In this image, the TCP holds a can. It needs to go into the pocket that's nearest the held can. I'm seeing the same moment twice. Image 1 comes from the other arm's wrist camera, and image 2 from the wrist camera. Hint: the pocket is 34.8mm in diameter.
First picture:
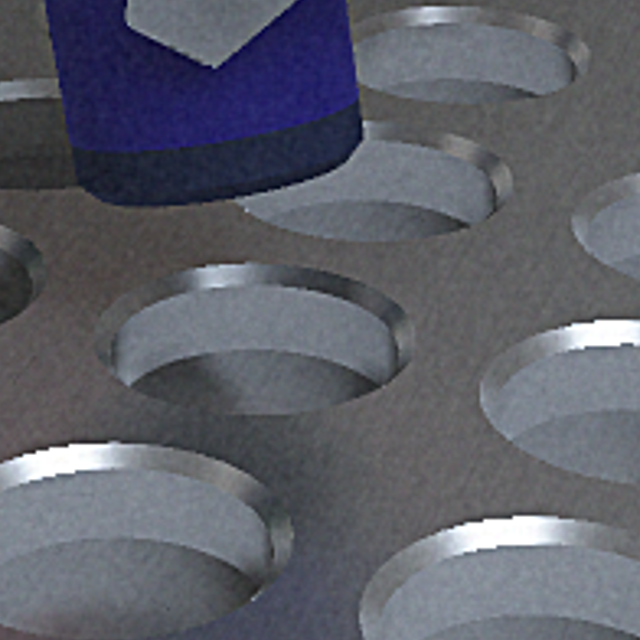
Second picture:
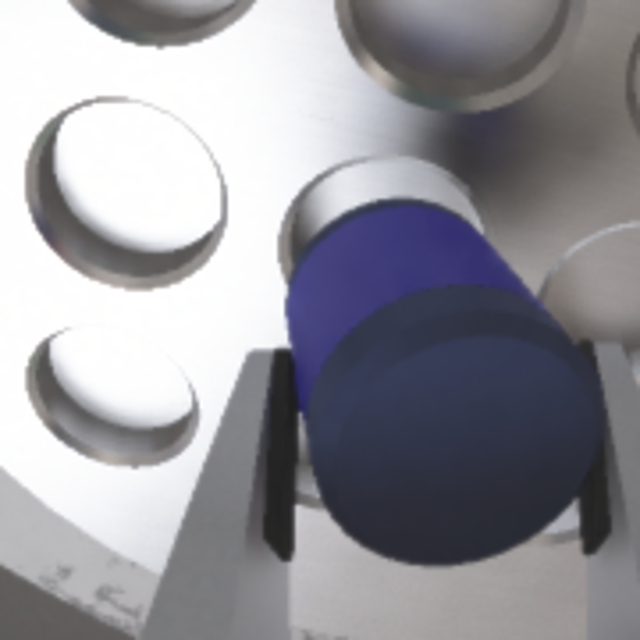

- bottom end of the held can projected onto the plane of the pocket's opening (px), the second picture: x=396, y=236
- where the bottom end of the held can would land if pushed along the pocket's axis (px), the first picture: x=222, y=327
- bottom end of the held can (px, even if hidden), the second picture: x=392, y=299

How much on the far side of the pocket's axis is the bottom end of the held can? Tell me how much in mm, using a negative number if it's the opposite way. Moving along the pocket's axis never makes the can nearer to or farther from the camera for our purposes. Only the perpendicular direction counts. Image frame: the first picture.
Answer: +2.1

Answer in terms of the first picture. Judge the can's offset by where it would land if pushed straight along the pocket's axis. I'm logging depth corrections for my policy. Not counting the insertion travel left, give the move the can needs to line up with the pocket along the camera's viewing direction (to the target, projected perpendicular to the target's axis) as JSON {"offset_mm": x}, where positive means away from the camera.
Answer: {"offset_mm": -2.1}
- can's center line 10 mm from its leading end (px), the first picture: x=209, y=88
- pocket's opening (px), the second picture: x=386, y=255
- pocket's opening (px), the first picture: x=254, y=335

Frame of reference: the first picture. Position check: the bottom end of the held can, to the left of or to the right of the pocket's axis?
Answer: left
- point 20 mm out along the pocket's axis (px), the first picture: x=255, y=180
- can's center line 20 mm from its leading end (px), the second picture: x=420, y=356
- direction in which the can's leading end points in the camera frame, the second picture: [-0.22, -0.41, 0.89]

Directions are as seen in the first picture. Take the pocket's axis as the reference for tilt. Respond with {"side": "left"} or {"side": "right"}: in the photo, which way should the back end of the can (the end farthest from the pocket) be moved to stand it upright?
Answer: {"side": "right"}
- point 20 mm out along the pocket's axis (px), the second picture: x=382, y=320
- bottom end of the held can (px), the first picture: x=222, y=174

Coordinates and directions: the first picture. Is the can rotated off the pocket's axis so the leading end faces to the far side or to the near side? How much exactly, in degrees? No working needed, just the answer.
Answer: 13.2° to the near side

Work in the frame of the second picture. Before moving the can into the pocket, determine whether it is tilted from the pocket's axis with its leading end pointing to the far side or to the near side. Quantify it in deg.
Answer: 10.9° to the far side

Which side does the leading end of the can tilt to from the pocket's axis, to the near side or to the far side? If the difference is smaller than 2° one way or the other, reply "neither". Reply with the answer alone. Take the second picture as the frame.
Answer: far side
